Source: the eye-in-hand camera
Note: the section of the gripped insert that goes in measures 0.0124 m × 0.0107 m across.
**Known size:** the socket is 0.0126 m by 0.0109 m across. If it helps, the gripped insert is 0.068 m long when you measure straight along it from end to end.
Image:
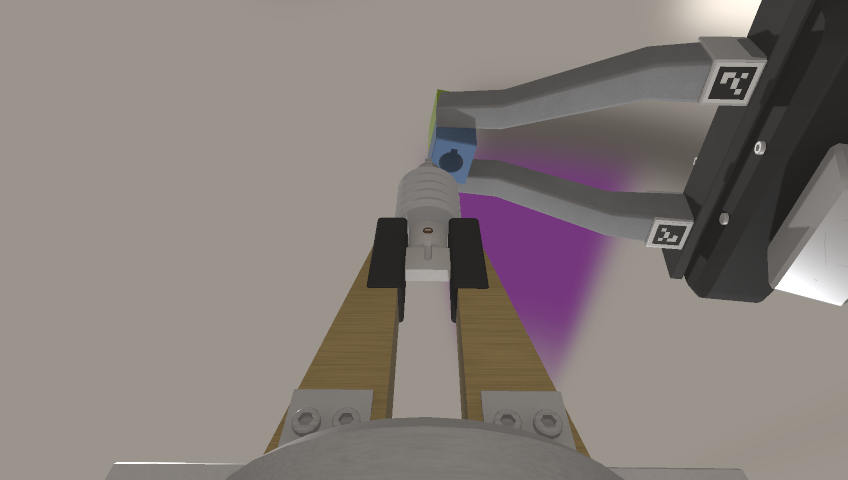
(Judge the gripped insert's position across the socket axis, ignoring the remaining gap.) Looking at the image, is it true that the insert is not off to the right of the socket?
Yes
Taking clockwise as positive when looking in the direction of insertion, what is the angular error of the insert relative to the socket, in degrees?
-11°
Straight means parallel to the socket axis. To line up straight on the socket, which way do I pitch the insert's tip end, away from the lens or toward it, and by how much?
Toward the lens, 8°
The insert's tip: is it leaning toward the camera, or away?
away
